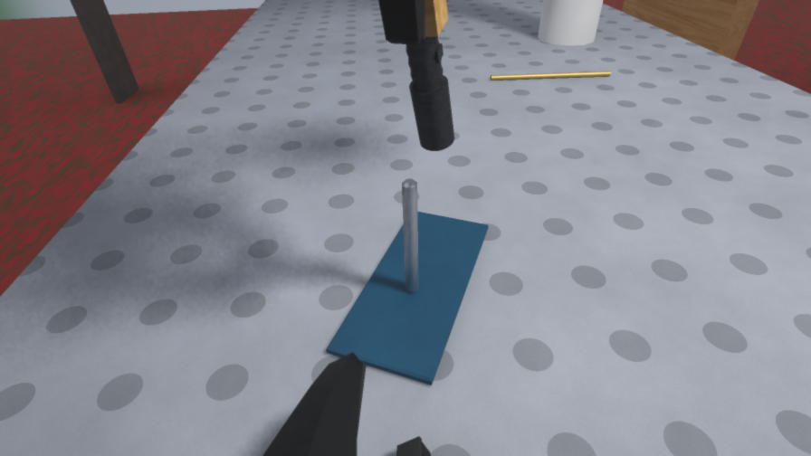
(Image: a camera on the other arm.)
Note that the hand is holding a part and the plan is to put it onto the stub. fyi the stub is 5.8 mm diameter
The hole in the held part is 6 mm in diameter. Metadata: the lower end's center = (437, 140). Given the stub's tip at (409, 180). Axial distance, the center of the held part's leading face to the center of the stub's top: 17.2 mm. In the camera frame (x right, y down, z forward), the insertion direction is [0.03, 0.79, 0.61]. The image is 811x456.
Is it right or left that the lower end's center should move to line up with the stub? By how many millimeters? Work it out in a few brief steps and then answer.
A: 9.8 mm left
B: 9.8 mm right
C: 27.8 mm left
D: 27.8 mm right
Lower end at (437, 140), stub at (409, 180)
Gap along the axis ≈ 17.2 mm
Pushed straight on, it lands at (436, 183)
Its miss has a component of 26.9 px right
Scale that way ≈ 2.74 px/mm
Offset = 26.9 / 2.74 = 9.8 mm
Answer: A

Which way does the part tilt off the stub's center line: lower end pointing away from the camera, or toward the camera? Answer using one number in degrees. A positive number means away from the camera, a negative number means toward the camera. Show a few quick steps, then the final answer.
If it were straight, the part would be seen about 64° from end-on
It's seen about 52° from end-on
Its tail end leans 64 - 52 = 12° toward the camera, so its lower end points away from the camera
Answer: 12

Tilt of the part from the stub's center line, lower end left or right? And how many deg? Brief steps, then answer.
Lower end at (437, 140)
30 mm back along its center line: (424, 57)
If it were straight, that would be at (439, 47)
The difference has a component of 15.1 px left
At about 3.44 px/mm, that's 15.1 / 3.44 = 4.4 mm
Its tail end leans asin(4.4 / 30) = 8° that way, so its lower end points right
Answer: Right, 8°
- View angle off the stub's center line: 59°
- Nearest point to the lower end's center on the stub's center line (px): (408, 137)
